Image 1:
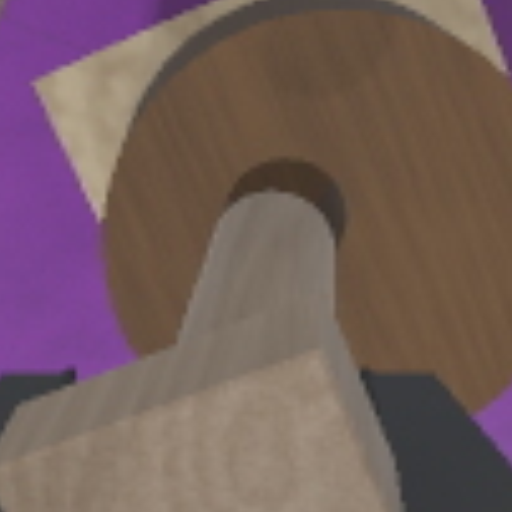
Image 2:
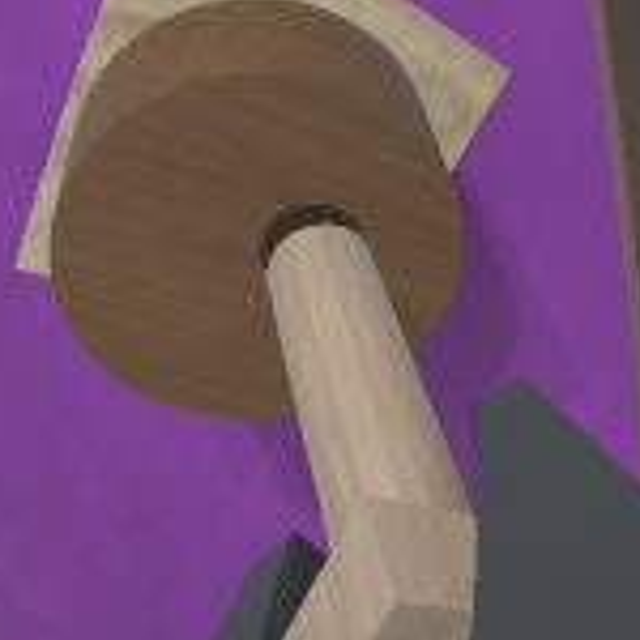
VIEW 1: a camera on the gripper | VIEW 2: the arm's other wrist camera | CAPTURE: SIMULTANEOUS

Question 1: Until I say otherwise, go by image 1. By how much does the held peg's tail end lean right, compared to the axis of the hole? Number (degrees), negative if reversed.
-5
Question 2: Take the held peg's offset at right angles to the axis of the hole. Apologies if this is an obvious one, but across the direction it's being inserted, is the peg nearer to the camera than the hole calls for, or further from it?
further
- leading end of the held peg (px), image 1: [273, 250]
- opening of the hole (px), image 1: [285, 218]
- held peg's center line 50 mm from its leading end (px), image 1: [251, 377]
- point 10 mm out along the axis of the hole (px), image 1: [288, 235]
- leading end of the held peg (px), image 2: [320, 271]
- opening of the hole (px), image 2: [311, 249]
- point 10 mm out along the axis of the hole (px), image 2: [316, 280]
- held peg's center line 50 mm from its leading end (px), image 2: [378, 457]
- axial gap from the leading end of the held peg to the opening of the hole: 11.7 mm
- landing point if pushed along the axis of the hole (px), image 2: [314, 235]
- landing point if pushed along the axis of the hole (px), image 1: [270, 229]
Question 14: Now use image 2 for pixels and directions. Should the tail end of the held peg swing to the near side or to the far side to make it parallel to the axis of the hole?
far side
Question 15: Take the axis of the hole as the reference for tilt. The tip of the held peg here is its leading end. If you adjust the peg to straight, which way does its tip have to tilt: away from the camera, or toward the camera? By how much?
Toward the camera, 3 degrees
